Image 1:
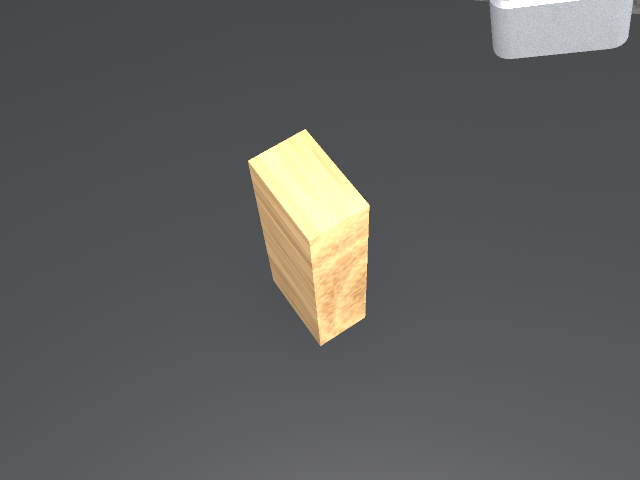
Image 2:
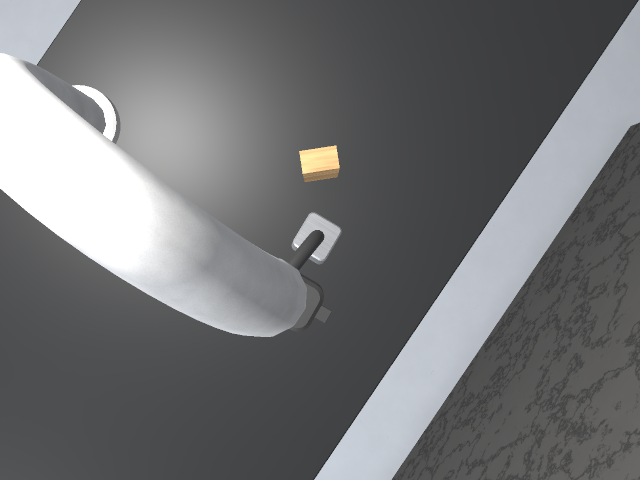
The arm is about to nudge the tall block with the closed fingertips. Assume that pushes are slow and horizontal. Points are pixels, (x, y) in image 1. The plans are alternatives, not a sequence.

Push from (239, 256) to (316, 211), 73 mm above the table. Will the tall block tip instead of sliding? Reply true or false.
true

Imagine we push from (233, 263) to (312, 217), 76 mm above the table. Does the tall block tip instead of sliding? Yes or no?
Yes
